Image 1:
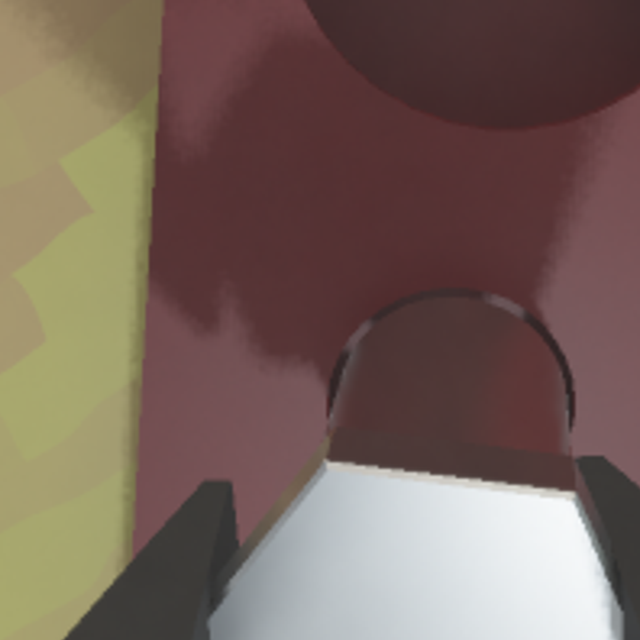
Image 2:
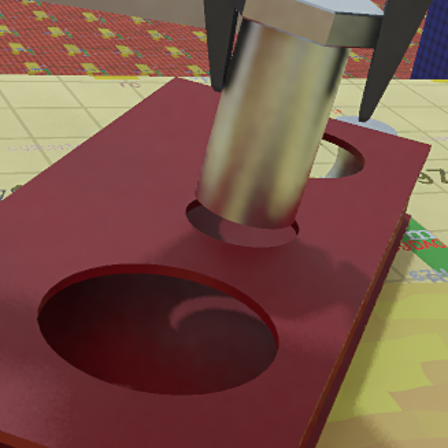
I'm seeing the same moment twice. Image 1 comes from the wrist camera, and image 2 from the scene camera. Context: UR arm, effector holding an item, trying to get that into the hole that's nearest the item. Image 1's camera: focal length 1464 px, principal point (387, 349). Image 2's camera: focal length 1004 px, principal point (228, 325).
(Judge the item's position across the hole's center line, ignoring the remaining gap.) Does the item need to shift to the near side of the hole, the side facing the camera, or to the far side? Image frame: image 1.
far
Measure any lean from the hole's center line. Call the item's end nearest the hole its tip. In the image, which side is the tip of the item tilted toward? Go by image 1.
Right
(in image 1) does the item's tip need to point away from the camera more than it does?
yes
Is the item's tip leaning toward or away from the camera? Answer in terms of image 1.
It's leaning toward the camera.
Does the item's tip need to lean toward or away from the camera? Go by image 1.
It needs to lean away from the camera.
